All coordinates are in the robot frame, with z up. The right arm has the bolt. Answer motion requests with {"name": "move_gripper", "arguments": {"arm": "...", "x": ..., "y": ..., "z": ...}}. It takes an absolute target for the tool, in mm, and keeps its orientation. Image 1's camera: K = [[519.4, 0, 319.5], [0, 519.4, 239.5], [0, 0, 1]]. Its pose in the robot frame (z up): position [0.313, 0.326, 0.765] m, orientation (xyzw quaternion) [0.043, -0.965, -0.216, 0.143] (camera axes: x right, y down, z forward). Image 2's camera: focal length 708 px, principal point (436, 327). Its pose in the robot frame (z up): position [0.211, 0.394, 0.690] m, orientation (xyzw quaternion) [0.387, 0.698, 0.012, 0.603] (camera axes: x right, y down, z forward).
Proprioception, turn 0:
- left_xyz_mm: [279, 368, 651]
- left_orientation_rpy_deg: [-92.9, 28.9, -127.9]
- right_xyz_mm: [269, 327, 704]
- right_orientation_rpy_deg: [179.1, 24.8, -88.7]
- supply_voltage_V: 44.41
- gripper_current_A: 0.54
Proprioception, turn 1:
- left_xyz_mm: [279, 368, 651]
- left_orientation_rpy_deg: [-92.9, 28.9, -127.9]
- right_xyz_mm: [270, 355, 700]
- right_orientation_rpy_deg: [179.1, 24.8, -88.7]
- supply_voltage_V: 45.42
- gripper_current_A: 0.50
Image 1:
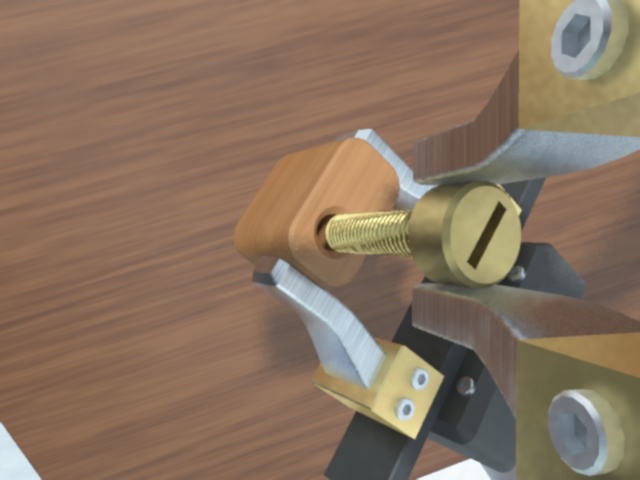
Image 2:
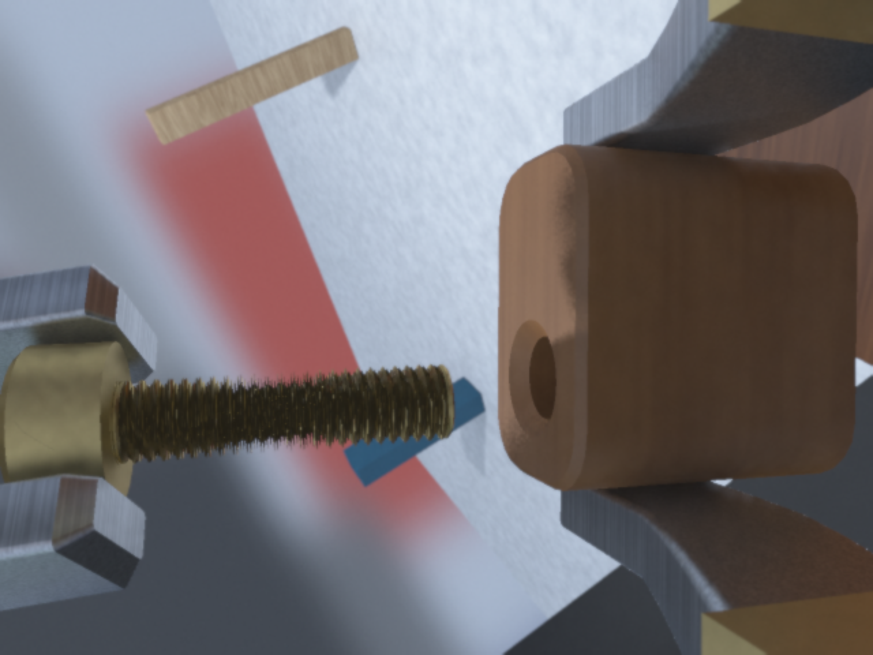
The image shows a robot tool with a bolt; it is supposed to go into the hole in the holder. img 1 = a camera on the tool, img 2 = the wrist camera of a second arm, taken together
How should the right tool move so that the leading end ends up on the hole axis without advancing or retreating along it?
{"name": "move_gripper", "arguments": {"arm": "right", "x": 266, "y": 355, "z": 699}}

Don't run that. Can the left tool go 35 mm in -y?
{"name": "move_gripper", "arguments": {"arm": "left", "x": 279, "y": 333, "z": 651}}

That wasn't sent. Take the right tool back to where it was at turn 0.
{"name": "move_gripper", "arguments": {"arm": "right", "x": 269, "y": 327, "z": 704}}

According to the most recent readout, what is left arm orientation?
[-92.9, 28.9, -127.9]
